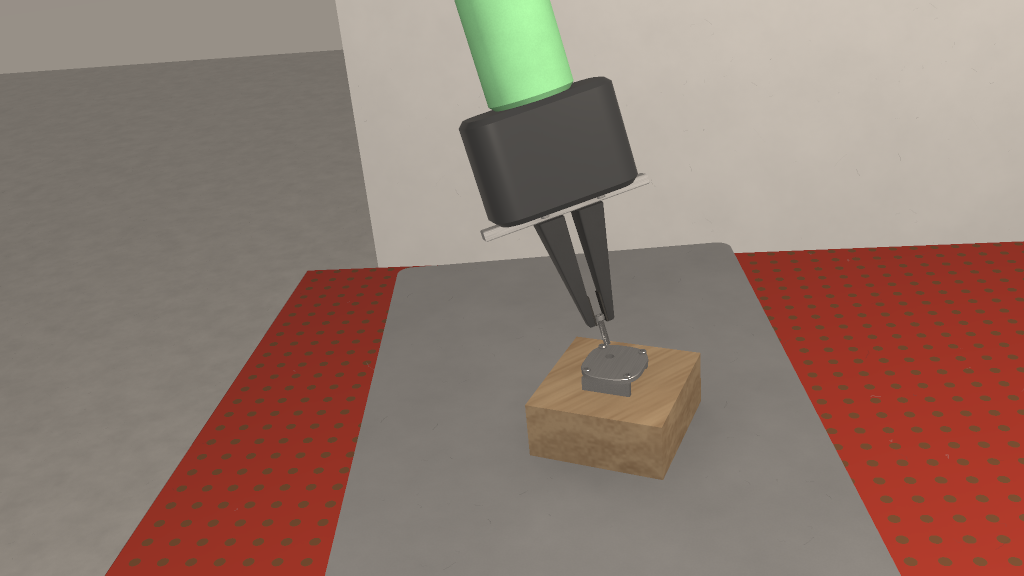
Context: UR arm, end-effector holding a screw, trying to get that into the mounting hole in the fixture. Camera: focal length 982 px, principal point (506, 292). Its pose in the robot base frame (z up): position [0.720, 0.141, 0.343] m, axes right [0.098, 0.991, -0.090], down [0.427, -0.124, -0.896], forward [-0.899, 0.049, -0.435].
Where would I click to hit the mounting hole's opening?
(609, 356)
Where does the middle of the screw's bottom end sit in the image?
(607, 344)
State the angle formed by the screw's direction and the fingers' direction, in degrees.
0°
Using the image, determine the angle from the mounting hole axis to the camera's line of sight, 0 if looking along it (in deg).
60°
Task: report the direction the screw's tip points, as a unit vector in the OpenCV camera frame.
[0.30, 0.92, 0.25]
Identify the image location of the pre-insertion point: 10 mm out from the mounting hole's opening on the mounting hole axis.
(608, 341)
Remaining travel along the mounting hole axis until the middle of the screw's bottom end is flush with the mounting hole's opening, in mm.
6.9 mm
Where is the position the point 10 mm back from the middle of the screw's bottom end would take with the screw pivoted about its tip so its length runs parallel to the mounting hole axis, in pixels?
(606, 329)
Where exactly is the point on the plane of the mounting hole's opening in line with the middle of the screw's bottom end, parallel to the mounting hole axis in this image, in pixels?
(608, 354)
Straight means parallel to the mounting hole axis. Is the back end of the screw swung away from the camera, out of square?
Yes
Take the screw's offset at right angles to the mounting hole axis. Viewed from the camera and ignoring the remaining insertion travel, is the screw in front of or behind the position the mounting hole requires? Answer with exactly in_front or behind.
behind
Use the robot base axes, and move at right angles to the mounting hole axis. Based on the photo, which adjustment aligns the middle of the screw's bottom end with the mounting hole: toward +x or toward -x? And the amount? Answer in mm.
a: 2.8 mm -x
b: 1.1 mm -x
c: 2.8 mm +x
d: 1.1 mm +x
c
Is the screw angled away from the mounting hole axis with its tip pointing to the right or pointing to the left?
right
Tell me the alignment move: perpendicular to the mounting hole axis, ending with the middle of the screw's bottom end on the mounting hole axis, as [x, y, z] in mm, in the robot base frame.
[2.8, 0.5, 0.0]
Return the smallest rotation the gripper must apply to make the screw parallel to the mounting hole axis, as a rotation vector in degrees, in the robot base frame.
[-12, 12, 0]
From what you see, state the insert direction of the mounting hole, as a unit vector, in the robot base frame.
[0.00, 0.00, -1.00]
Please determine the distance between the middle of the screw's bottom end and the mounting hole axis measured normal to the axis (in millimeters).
2.8 mm
